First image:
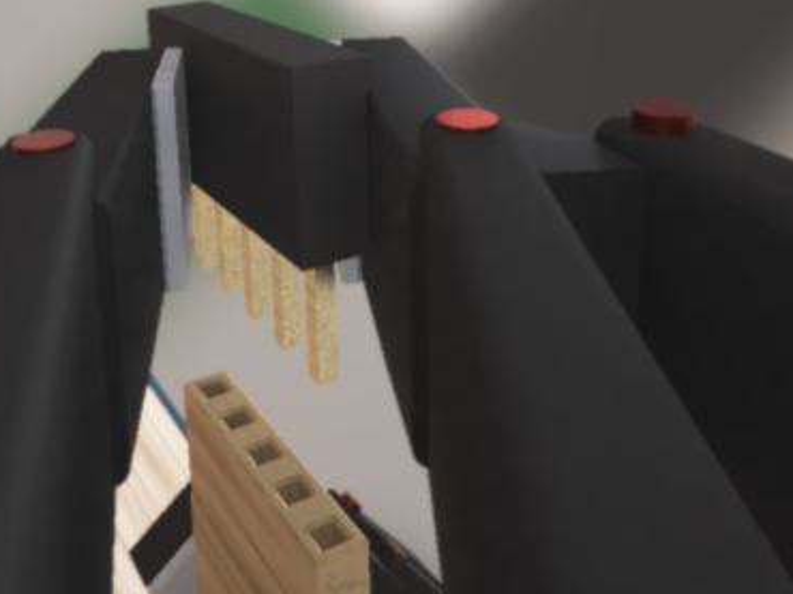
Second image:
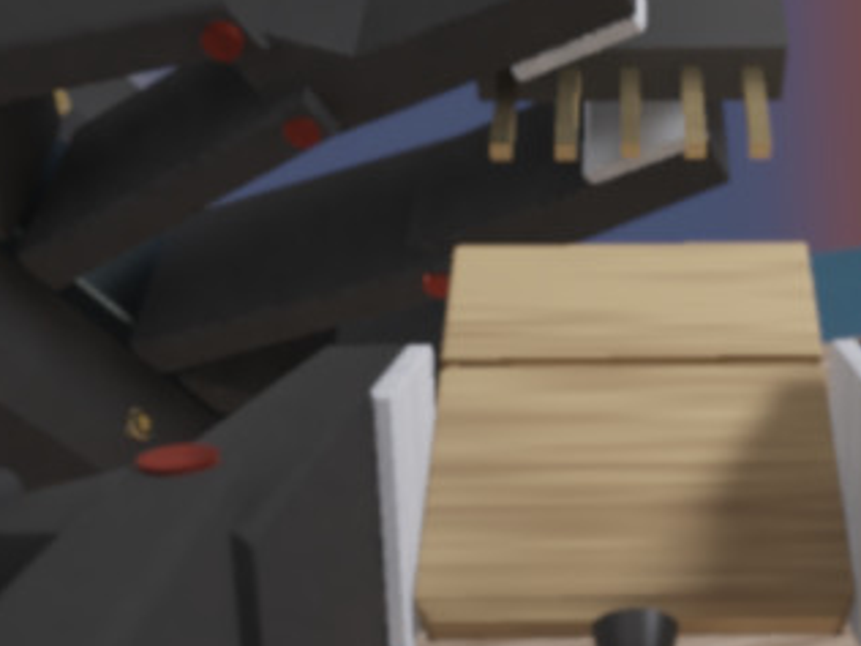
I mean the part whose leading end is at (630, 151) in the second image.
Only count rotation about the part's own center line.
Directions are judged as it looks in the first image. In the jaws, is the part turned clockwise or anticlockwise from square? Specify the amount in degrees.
25° anticlockwise
